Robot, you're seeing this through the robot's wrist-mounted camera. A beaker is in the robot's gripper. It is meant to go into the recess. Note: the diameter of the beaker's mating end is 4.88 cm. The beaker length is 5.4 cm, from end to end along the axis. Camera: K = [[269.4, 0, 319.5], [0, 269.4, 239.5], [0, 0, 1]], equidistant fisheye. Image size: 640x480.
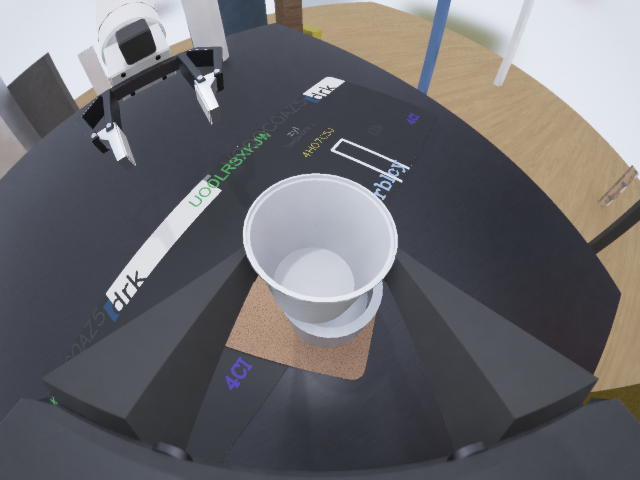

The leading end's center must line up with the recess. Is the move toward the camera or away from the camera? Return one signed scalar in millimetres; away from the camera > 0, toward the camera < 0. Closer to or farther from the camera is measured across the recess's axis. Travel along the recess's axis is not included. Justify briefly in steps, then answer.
Leading end at (314, 282), recess at (330, 284)
Gap along the axis ≈ 14.2 mm
Pushed straight in, it lands at (314, 290)
Its miss has a component of 6.1 px toward the camera
Scale that way ≈ 1.5 px/mm
Offset = 6.1 / 1.5 = 4.1 mm
Answer: 4.1

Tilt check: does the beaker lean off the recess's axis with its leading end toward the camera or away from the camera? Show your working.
If it were straight, the beaker would be seen about 20° from end-on
It's seen about 24° from end-on
Its top leans 24 - 20 = 4° away from the camera, so its leading end points toward the camera
Answer: Toward

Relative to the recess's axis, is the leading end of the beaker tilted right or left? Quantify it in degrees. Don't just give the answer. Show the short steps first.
Leading end at (314, 282)
50 mm back along its center line: (320, 233)
If it were straight, that would be at (311, 241)
The difference has a component of 9.1 px right
At about 2.42 px/mm, that's 9.1 / 2.42 = 3.8 mm
Its top leans asin(3.8 / 50) = 4° that way, so its leading end points left
Answer: Left, 4°
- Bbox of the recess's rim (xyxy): [287, 246, 373, 327]
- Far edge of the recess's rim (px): (330, 246)
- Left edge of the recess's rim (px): (286, 283)
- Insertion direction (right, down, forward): [0.00, 0.48, 0.88]
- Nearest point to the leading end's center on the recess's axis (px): (331, 276)
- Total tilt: 6°
